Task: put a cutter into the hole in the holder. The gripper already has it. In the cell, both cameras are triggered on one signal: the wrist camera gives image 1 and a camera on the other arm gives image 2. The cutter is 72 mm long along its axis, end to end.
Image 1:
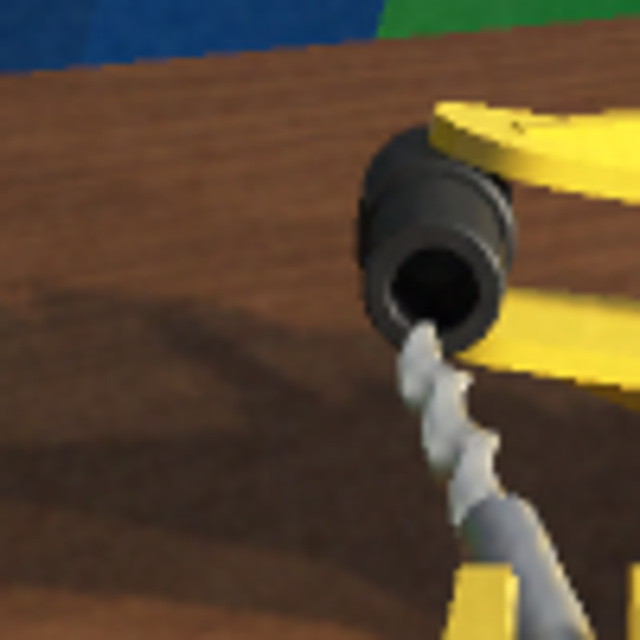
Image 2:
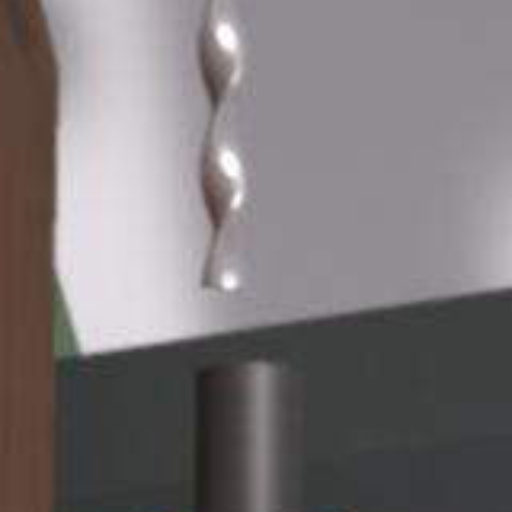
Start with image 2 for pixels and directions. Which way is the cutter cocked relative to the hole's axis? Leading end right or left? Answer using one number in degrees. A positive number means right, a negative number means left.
+1

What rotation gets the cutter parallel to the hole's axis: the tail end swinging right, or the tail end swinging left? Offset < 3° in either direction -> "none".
none

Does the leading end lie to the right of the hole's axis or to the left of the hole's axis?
left

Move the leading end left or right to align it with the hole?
right

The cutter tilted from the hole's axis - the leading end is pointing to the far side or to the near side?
far side

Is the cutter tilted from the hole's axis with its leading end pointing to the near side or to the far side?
far side

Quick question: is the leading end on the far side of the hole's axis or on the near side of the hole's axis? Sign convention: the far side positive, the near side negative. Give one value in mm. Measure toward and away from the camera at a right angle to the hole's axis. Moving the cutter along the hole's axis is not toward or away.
0
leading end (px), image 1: (422, 353)
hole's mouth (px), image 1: (433, 291)
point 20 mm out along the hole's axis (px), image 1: (431, 351)
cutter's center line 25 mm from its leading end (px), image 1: (465, 456)
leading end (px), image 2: (223, 287)
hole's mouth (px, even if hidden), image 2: (247, 370)
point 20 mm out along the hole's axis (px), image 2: (247, 212)
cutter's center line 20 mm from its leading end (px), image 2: (222, 122)
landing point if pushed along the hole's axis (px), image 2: (223, 371)
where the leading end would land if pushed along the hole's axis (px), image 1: (423, 321)
